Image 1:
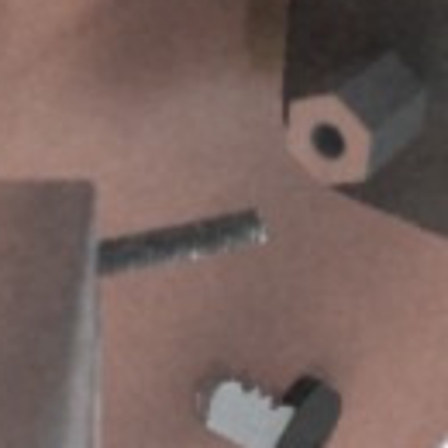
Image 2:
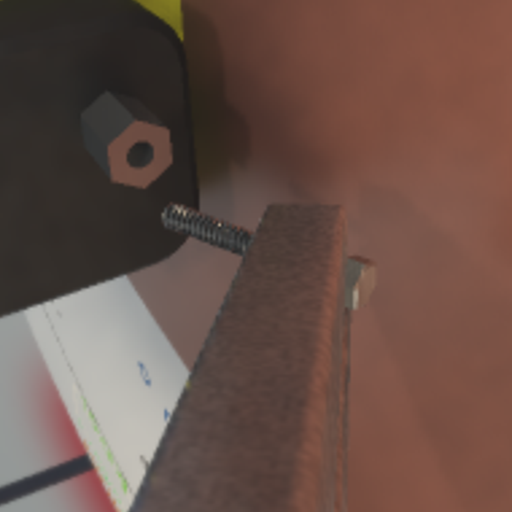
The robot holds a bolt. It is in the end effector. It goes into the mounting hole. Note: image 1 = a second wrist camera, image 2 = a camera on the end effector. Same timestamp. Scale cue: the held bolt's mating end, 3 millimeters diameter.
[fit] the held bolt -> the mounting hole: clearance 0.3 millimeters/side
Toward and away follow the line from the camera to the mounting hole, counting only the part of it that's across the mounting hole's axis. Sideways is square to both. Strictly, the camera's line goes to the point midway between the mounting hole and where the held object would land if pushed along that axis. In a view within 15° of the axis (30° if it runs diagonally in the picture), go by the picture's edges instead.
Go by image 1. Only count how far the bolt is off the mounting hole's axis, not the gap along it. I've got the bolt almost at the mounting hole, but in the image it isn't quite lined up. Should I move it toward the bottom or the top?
top

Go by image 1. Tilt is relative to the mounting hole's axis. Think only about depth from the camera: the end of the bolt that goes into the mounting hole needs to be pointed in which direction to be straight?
Away from the camera

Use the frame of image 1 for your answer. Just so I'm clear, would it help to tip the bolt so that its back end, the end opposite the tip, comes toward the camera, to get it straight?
Yes

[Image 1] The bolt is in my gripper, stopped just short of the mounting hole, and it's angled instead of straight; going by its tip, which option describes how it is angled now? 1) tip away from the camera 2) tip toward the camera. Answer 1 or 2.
2

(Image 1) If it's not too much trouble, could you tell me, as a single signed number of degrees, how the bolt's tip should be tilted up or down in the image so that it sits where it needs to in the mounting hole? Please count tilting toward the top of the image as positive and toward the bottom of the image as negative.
+23.8°

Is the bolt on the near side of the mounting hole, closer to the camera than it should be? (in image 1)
Yes
